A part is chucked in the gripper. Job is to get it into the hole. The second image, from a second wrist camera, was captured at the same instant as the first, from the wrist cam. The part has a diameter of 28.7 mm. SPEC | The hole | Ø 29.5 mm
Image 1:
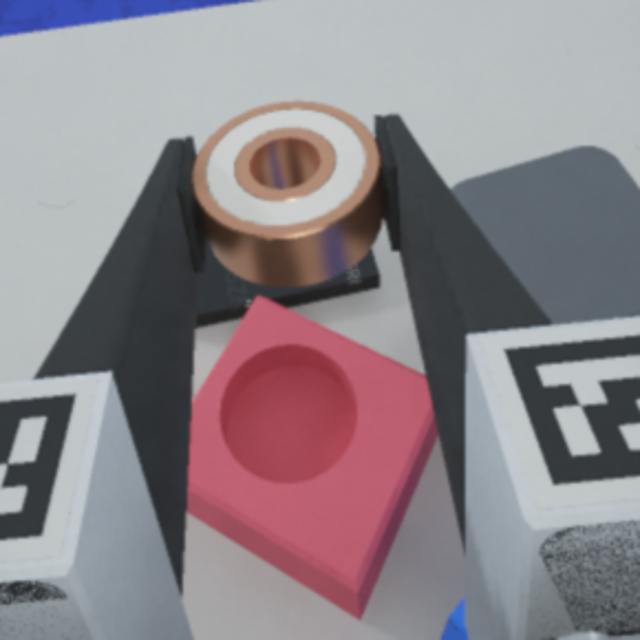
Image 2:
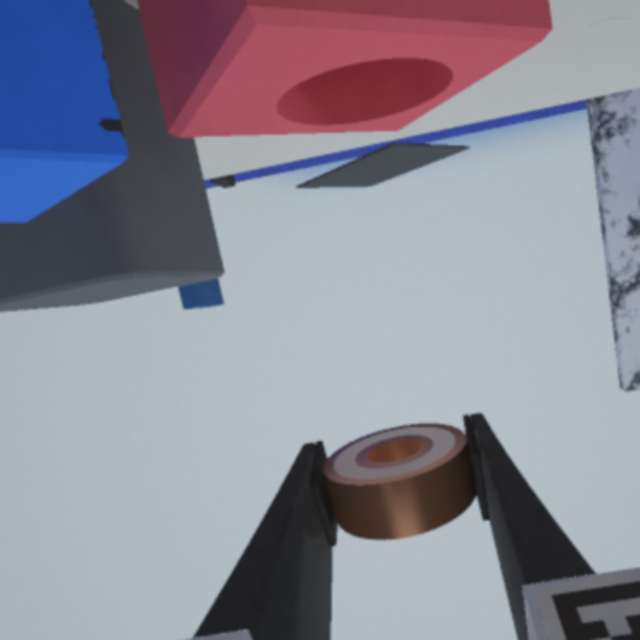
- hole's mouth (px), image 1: [288, 410]
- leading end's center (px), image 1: [294, 212]
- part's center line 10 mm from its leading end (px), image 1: [286, 169]
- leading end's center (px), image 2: [394, 450]
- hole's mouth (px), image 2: [364, 95]
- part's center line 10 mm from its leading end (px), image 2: [404, 496]
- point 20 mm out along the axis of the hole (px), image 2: [387, 219]
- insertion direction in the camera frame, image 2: [-0.18, -0.97, -0.18]
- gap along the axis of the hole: 62.2 mm
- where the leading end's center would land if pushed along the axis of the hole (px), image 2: [331, 117]
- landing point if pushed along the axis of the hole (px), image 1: [316, 371]

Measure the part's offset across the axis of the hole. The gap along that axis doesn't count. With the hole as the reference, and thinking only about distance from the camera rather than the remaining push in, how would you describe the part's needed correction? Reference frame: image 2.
Closer to the camera

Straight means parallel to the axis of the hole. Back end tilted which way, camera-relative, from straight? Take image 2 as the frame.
Away from the camera.

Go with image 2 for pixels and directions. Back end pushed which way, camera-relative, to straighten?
Toward the camera.

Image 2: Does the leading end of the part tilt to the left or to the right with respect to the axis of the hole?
left

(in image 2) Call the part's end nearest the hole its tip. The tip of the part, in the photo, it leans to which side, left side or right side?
left

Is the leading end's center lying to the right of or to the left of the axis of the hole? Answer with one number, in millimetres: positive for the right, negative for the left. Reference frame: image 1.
+7.4
